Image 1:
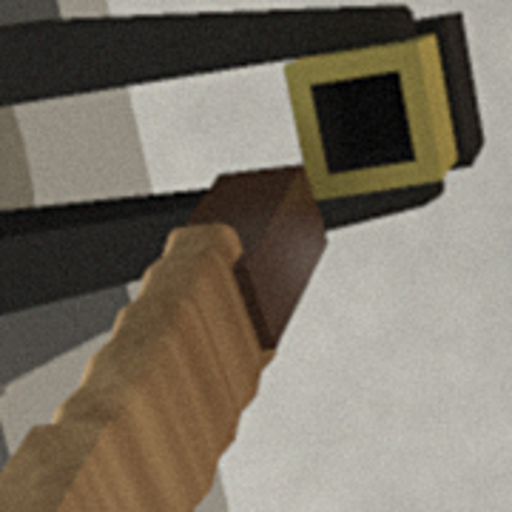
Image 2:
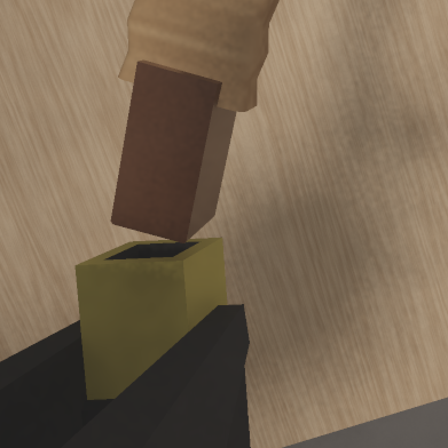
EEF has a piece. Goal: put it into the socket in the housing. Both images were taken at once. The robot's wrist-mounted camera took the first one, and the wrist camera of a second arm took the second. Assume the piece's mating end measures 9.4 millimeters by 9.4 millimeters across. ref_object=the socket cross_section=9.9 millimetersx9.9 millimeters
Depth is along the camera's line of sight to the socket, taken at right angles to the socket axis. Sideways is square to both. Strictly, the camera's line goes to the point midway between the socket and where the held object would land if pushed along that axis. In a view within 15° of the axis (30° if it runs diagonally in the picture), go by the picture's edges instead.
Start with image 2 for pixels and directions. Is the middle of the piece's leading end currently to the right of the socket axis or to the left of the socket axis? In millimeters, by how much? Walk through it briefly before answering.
Tip at (165, 221), socket at (154, 250)
Gap along the axis ≈ 5.9 mm
Pushed straight in, it lands at (168, 265)
Its miss has a component of 13.0 px to the right
Scale that way ≈ 7.96 px/mm
Offset = 13.0 / 7.96 = 1.6 mm
Answer: right, 1.6 mm

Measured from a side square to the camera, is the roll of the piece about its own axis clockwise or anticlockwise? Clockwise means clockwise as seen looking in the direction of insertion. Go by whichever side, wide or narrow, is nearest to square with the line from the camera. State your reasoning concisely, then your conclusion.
Across its tip, its midline runs from (131, 212) to (198, 230)
Square to the camera, that would run from (127, 216) to (201, 225)
So it's rolled about 21° clockwise
Answer: clockwise

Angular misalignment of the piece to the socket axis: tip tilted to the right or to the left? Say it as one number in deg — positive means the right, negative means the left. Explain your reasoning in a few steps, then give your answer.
Tip at (165, 221)
20 mm back along its center line: (193, 74)
If it were straight, that would be at (152, 67)
The difference has a component of 38.0 px to the right
At about 8.67 px/mm, that's 38.0 / 8.67 = 4.4 mm
Its rear end leans asin(4.4 / 20) = 13° that way, so its tip points to the left
Answer: -13

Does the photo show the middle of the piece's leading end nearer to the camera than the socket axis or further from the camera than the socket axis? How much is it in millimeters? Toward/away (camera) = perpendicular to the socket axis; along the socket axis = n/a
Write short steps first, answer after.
Tip at (165, 221), socket at (154, 250)
Gap along the axis ≈ 5.9 mm
Pushed straight in, it lands at (168, 265)
Its miss has a component of 17.2 px nearer to the camera
Scale that way ≈ 1.46 px/mm
Offset = 17.2 / 1.46 = 11.8 mm
Answer: nearer, 11.8 mm

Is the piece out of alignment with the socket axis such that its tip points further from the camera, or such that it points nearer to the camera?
further

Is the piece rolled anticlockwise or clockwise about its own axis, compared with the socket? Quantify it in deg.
0°
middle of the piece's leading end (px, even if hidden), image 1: (275, 206)
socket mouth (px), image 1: (363, 123)
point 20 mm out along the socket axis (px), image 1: (333, 145)
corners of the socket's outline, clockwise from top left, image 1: (309, 84), (399, 69), (416, 161), (327, 175)
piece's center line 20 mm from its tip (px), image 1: (217, 308)
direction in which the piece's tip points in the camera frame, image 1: [0.12, -0.59, 0.80]
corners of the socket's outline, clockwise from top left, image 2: (102, 260), (137, 244), (201, 241), (173, 256)
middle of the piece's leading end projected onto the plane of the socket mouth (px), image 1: (286, 197)

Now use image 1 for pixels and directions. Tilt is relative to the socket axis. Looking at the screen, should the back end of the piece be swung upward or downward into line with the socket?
upward

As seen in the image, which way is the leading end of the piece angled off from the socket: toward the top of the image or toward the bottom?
top
